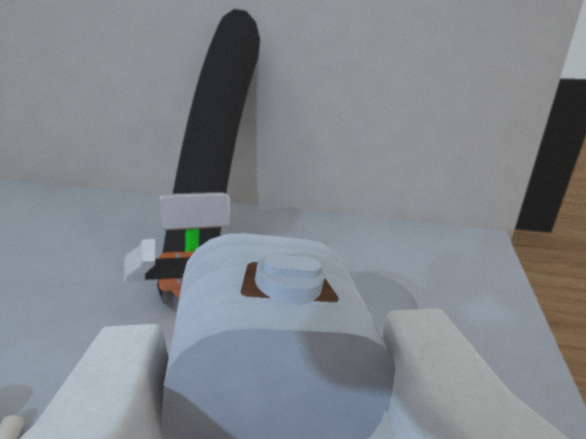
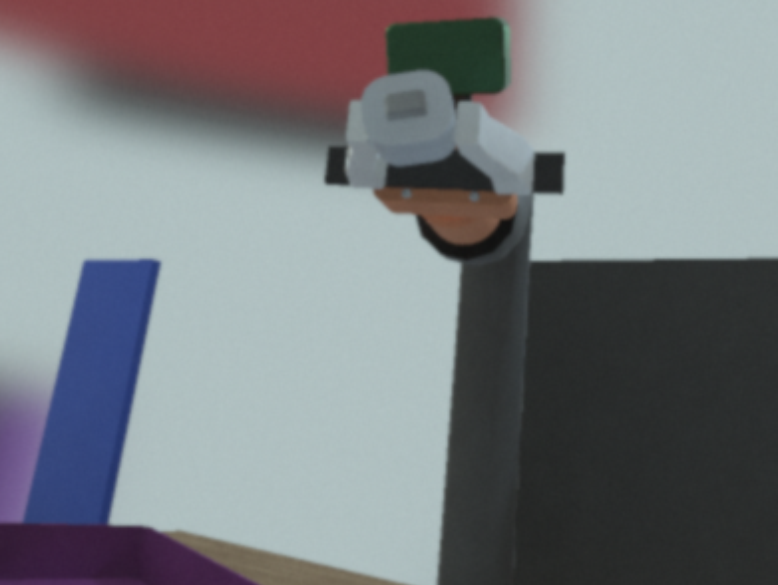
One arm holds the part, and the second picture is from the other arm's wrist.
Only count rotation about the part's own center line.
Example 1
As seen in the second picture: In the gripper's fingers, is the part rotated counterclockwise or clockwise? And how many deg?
11.7° counterclockwise

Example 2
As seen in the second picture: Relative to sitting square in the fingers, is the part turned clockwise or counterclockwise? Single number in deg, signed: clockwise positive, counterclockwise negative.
-11.7

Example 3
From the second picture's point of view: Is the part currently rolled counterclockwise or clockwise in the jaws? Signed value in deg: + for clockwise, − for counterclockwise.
-11.7

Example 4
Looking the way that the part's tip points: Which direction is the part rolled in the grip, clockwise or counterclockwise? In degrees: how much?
11.7° clockwise
